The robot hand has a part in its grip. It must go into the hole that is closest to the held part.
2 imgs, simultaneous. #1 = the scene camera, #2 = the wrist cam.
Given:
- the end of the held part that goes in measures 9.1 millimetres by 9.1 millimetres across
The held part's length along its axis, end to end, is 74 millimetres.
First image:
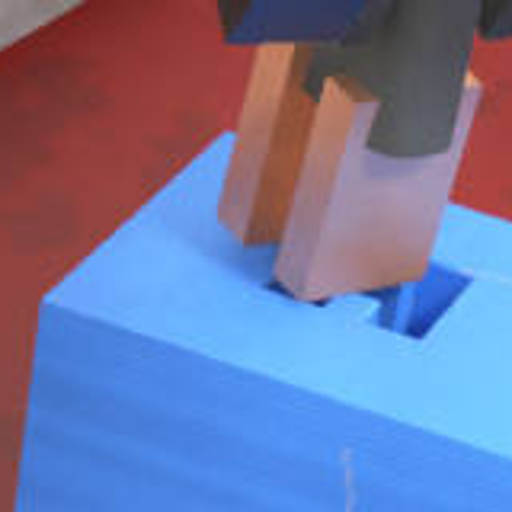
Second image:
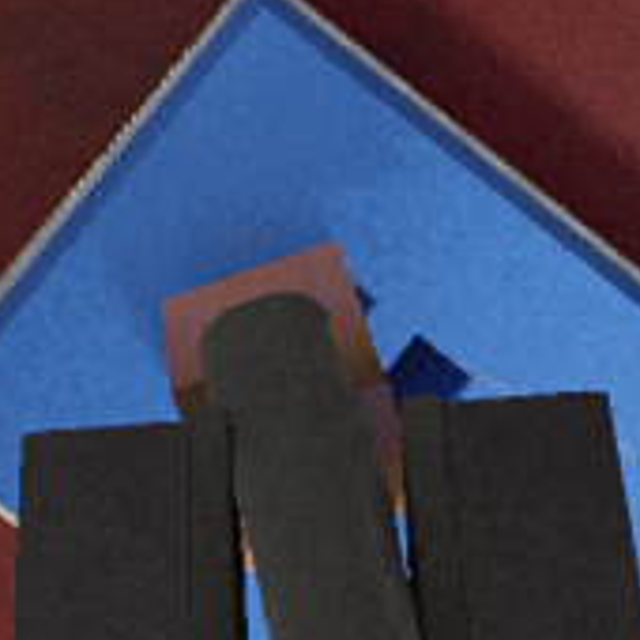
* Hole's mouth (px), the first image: (371, 281)
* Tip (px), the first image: (318, 251)
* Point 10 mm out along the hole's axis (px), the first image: (400, 126)
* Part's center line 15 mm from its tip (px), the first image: (380, 29)
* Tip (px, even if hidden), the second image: (278, 351)
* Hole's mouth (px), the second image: (334, 393)
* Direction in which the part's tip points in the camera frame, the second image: [-0.10, -0.15, 0.98]
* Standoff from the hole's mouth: 0.0007 m
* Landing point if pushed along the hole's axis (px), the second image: (278, 348)
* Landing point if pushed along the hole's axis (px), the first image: (316, 262)

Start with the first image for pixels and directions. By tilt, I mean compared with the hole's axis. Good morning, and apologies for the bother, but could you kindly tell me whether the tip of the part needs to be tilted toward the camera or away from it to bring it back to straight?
Toward

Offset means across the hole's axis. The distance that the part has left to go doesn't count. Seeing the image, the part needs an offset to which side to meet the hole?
The right

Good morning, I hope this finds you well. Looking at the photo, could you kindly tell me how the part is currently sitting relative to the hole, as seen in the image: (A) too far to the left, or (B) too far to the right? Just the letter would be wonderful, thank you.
A

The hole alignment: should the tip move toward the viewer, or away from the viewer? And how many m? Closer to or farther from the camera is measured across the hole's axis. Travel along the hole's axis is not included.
Toward, 0.0011 m

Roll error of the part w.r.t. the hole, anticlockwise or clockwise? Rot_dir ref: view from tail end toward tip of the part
Clockwise

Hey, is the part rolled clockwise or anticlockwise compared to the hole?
Clockwise

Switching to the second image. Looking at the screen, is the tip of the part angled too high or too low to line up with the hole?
Too high

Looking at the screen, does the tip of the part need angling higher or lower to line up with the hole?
Lower
